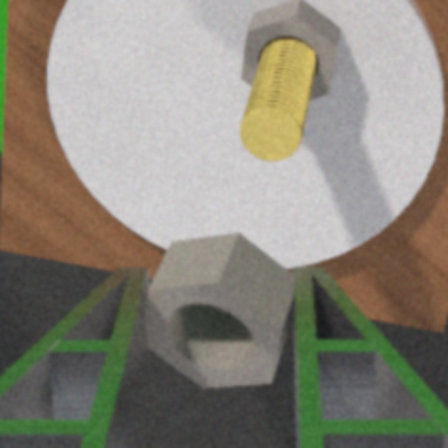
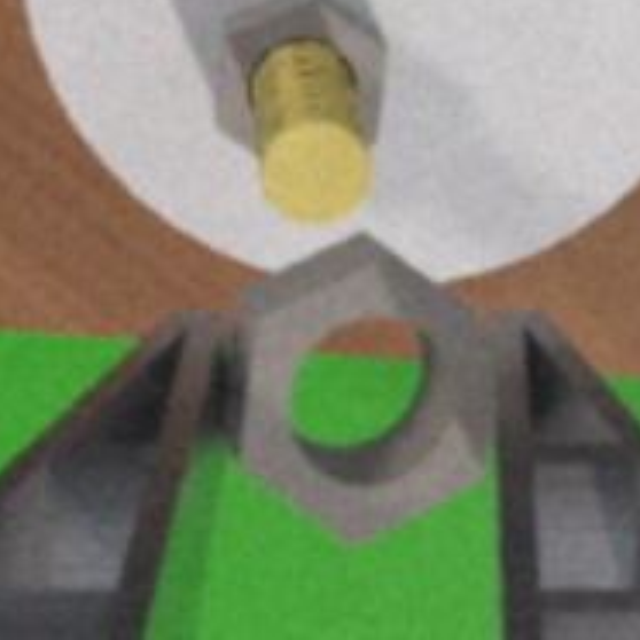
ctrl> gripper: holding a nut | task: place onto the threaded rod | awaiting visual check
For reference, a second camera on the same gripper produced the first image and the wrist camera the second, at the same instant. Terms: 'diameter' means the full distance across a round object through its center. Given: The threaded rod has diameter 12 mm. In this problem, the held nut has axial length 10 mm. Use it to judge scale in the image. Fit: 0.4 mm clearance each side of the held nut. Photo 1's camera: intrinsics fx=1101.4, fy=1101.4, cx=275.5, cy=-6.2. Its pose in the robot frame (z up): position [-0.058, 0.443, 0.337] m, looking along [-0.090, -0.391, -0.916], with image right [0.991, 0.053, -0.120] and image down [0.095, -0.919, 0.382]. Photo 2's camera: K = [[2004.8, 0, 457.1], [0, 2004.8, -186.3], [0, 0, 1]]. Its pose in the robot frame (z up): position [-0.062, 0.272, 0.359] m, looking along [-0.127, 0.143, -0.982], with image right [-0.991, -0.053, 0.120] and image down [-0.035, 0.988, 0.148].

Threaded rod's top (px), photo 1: (270, 135)
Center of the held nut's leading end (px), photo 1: (231, 284)
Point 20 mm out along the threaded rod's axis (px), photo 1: (255, 195)
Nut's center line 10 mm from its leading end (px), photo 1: (210, 336)
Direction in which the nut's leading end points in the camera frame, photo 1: [0.26, -0.50, 0.83]
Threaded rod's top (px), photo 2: (315, 173)
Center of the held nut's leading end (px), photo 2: (344, 365)
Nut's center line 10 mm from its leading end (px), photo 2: (371, 401)
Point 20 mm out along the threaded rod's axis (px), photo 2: (326, 243)
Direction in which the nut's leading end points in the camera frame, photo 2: [-0.26, 0.00, 0.97]
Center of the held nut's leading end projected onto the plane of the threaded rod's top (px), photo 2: (316, 181)
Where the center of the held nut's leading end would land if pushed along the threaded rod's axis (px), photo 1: (270, 131)
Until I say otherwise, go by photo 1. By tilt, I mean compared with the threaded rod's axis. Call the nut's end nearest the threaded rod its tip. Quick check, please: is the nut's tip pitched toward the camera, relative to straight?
Yes
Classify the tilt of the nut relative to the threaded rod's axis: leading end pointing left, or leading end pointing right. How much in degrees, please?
Right, 6°
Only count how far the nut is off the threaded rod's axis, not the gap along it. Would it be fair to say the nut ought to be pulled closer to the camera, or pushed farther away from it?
pushed
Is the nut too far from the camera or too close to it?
Too close to the camera, by 0.8 mm.
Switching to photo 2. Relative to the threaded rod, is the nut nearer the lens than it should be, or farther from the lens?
Farther
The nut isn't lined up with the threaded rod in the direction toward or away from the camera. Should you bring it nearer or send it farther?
Nearer
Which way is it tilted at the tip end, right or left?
left
